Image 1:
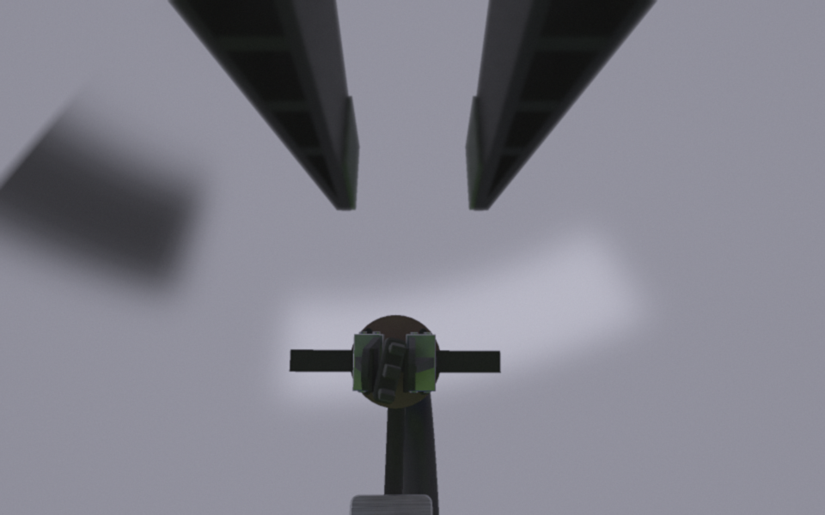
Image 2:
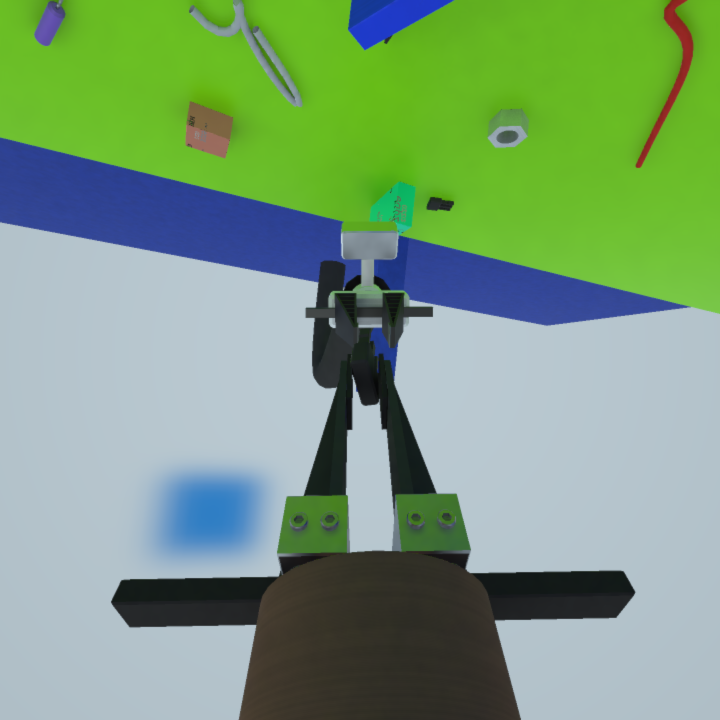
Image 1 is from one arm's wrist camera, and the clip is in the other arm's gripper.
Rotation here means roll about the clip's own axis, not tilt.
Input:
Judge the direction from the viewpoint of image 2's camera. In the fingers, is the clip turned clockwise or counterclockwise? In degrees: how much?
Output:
13° counterclockwise

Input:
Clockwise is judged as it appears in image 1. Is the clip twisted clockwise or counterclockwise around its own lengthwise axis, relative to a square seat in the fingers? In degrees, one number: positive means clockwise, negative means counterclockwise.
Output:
13

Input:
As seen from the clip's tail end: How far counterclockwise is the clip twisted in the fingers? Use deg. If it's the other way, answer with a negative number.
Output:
13

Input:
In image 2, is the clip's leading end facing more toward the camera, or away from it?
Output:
Away

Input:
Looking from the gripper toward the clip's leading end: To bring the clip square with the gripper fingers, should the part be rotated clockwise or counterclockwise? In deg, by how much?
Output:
13° clockwise
